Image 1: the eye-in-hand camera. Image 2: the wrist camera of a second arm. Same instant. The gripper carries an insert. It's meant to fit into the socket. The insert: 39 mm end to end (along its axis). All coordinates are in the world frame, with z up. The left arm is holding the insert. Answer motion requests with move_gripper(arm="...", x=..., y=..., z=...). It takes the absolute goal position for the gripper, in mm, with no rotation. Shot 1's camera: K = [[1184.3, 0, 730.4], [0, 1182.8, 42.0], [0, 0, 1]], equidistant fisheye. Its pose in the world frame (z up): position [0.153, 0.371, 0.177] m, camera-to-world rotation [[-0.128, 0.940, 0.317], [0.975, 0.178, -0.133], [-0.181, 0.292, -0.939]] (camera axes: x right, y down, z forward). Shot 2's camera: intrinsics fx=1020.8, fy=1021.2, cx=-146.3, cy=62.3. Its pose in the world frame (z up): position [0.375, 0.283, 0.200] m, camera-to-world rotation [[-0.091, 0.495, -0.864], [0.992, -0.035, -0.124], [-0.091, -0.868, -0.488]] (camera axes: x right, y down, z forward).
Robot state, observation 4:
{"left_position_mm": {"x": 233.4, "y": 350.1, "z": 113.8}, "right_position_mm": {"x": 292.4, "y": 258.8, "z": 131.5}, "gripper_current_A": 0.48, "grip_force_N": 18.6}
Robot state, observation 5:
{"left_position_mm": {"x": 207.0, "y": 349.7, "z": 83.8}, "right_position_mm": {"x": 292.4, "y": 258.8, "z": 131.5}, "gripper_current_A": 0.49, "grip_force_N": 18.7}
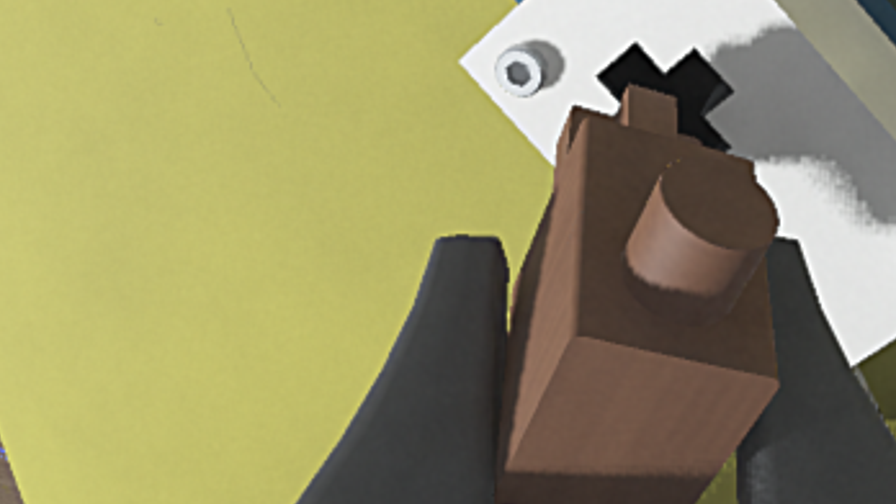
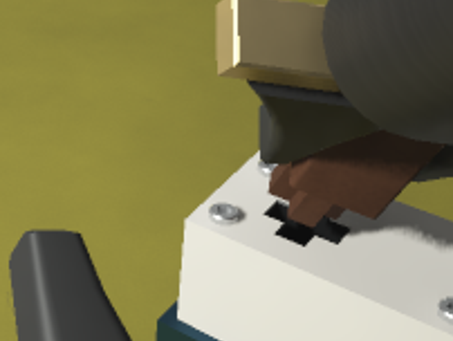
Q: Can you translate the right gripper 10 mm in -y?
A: move_gripper(arm="right", x=292.4, y=248.8, z=131.5)

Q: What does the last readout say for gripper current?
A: 0.49 A

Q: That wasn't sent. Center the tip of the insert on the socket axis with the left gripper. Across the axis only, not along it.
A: move_gripper(arm="left", x=206.1, y=351.6, z=83.8)
